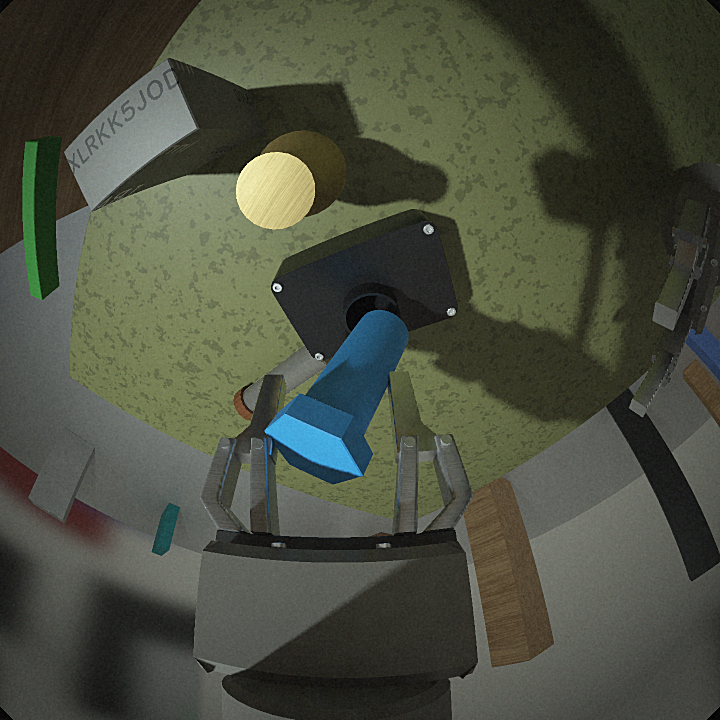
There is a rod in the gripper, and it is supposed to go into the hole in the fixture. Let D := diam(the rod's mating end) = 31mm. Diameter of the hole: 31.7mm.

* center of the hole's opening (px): x=371, y=318
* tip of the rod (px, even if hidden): x=384, y=331
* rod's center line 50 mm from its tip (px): x=351, y=386
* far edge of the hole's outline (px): x=375, y=339
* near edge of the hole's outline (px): x=368, y=295
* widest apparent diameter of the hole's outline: 52 px
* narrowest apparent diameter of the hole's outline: 44 px
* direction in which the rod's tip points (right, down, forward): [0.37, -0.59, 0.72]
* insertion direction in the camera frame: [-0.04, -0.63, 0.77]
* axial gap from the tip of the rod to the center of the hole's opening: 7.9 mm
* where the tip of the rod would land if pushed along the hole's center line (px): x=383, y=324
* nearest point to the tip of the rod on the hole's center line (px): x=372, y=325

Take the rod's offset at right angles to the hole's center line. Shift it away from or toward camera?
Toward

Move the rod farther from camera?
No

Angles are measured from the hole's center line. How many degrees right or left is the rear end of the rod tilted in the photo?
23° left.

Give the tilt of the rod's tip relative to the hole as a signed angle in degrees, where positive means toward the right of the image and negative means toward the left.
+23°

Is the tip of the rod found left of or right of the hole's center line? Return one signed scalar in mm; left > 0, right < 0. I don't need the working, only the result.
-6.2

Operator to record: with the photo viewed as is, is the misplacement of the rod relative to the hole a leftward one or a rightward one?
Rightward
